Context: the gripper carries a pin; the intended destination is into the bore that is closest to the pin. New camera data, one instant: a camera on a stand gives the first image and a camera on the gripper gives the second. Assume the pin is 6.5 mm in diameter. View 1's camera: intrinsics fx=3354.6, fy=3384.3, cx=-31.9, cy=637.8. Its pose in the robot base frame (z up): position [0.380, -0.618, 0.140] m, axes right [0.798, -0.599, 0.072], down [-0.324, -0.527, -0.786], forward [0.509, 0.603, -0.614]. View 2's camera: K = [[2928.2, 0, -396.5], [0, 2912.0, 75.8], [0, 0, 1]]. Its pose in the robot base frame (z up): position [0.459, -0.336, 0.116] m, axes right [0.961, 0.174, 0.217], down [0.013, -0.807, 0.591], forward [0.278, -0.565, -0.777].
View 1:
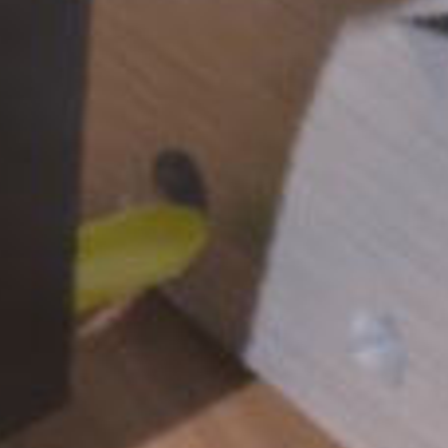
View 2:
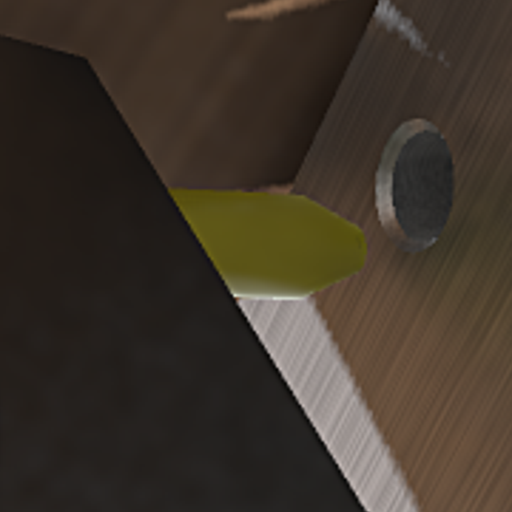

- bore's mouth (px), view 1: (179, 190)
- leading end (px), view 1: (197, 225)
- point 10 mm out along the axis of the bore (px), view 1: (85, 217)
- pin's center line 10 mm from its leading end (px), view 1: (104, 260)
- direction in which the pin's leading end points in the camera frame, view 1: [0.82, -0.34, 0.47]
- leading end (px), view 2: (353, 249)
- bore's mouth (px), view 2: (414, 185)
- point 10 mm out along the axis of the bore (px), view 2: (269, 176)
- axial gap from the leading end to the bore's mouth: 1.9 mm
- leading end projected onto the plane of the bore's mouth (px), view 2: (380, 251)
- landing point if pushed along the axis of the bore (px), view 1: (215, 220)
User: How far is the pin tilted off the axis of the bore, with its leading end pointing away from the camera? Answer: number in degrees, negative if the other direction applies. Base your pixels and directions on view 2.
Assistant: -3
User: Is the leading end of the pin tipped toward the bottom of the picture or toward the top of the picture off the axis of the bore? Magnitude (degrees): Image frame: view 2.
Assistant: up, 1 degree
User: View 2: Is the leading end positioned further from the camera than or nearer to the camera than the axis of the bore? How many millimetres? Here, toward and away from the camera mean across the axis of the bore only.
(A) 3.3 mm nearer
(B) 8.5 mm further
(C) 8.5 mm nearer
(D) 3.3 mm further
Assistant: D
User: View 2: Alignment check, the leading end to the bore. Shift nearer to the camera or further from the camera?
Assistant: nearer
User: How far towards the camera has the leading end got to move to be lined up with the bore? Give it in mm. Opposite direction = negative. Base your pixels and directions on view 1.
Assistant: -4.1
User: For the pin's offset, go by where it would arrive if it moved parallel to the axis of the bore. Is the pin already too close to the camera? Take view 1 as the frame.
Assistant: Yes
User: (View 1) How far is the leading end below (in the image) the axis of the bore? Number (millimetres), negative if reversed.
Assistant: +3.3
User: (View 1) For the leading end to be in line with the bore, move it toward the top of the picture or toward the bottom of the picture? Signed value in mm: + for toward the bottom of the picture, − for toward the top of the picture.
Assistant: -3.3
